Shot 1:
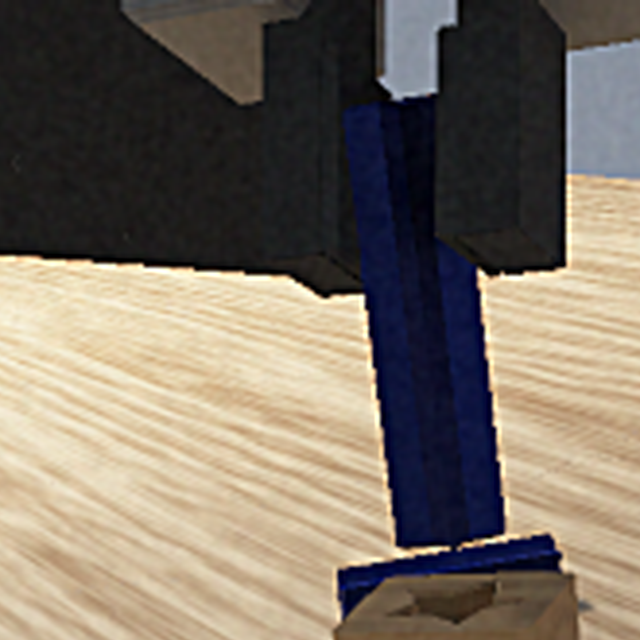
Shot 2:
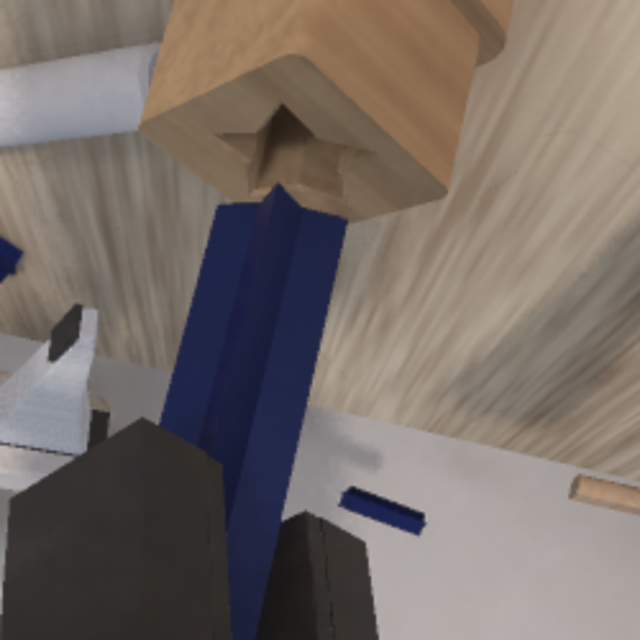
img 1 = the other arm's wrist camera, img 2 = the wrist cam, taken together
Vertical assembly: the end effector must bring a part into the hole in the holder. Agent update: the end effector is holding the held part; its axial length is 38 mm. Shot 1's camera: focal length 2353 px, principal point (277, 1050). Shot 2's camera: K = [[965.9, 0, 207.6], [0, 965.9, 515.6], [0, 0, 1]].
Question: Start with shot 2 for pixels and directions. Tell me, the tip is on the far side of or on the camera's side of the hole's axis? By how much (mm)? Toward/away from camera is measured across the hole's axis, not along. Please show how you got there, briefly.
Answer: Shot 2: tip at (284, 219), hole at (291, 161)
Shot 1: tip at (452, 540), hole at (455, 601)
Let g be the gap along the axis, d the offset away from shot 2's camera, and s the offset to the right in shot 2
s ≈ 0.6 mm
In shot 2 it looks 4.3 mm out along the axis: 0.85 g + 0.52 d = 4.3
In shot 1 it looks 5.6 mm out along the axis: 0.96 g - 0.25 d + 0.1 s = 5.6
Solving: g = 5.6 mm, d = -0.8 mm
Final answer: camera's side, 0.8 mm
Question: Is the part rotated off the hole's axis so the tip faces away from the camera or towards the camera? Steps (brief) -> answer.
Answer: Tip at (284, 219)
20 mm back along its center line: (226, 456)
If it were straight, that would be at (224, 461)
The difference has a component of 4.7 px towards the camera
At about 3.39 px/mm, that's 4.7 / 3.39 = 1.4 mm
Its tail end leans asin(1.4 / 20) = 4° that way, so its tip points away from the camera
Final answer: away
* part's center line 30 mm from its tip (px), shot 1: (411, 200)
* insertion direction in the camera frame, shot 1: [0.13, 0.89, 0.44]
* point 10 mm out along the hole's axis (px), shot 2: (263, 274)
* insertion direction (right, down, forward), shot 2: [0.24, -0.95, 0.19]
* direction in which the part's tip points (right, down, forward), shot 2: [0.23, -0.94, 0.26]
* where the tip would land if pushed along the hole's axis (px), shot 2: (300, 157)
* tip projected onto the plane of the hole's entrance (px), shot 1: (457, 598)
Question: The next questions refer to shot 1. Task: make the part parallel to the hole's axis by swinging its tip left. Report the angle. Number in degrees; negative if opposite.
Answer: 1
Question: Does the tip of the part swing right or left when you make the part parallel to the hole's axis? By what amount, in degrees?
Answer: left, 1°
